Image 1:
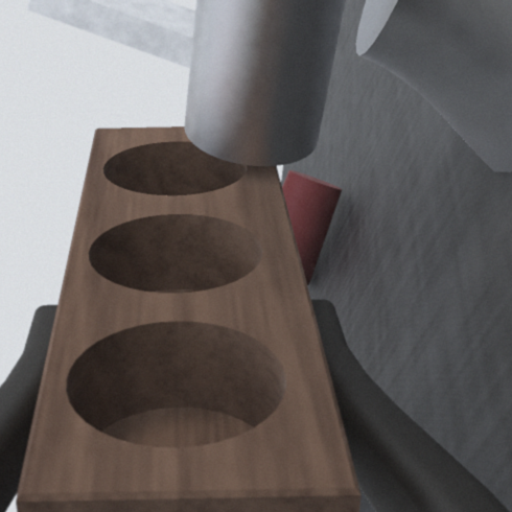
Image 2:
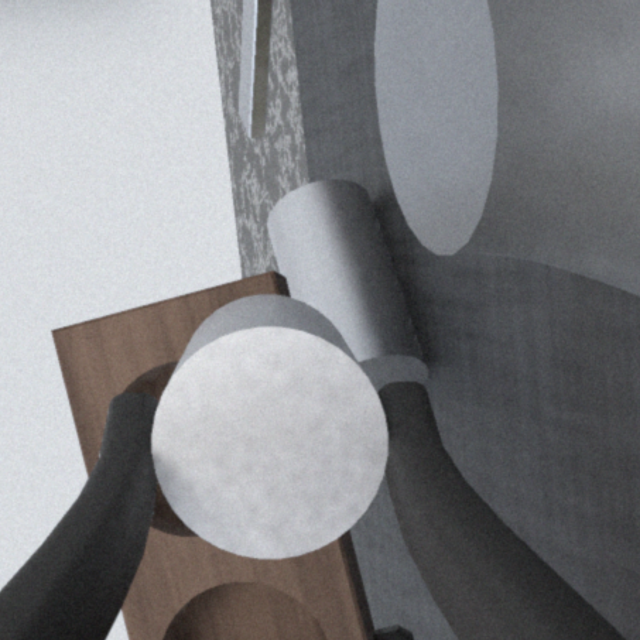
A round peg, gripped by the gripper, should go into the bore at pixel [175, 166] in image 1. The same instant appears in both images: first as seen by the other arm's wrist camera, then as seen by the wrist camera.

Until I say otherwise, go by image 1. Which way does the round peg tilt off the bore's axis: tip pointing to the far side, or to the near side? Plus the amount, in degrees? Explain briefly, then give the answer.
Tip at (250, 131)
20 mm back along its center line: (262, 50)
If it were straight, that would be at (252, 45)
The difference has a component of 3.6 px to the near side
At about 1.21 px/mm, that's 3.6 / 1.21 = 3.0 mm
Its tail end leans asin(3.0 / 20) = 9° that way, so its tip points to the far side
Final answer: Far side, 9°

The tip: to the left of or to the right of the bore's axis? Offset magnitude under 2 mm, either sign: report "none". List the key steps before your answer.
Tip at (250, 131), bore at (175, 166)
Gap along the axis ≈ 5.0 mm
Pushed straight in, it lands at (250, 151)
Its miss has a component of 75.4 px right
Scale that way ≈ 4.31 px/mm
Offset = 75.4 / 4.31 = 17.5 mm
Final answer: Right

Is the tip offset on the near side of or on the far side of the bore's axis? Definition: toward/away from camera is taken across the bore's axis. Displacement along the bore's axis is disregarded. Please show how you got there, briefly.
Tip at (250, 131), bore at (175, 166)
Gap along the axis ≈ 5.0 mm
Pushed straight in, it lands at (250, 151)
Its miss has a component of 14.3 px to the far side
Scale that way ≈ 1.59 px/mm
Offset = 14.3 / 1.59 = 9.0 mm
Final answer: Far side

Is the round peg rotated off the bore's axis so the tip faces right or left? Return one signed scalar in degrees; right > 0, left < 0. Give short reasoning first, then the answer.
Tip at (250, 131)
20 mm back along its center line: (262, 50)
If it were straight, that would be at (252, 45)
The difference has a component of 9.8 px right
At about 4.53 px/mm, that's 9.8 / 4.53 = 2.2 mm
Its tail end leans asin(2.2 / 20) = 6° that way, so its tip points left
Final answer: -6
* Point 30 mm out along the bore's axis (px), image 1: (172, 34)
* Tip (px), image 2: (267, 381)
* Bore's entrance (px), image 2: (189, 448)
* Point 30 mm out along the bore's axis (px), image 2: (153, 461)
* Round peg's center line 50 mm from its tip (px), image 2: (269, 431)
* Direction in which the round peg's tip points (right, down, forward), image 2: [0.01, -0.16, 0.99]
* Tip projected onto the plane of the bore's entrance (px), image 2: (270, 381)

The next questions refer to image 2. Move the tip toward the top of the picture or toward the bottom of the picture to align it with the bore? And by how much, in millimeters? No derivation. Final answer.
Down, 12.5 mm

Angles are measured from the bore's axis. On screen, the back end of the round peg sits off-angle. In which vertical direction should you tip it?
Up

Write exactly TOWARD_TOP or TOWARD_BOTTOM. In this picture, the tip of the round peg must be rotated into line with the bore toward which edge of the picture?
TOWARD_BOTTOM
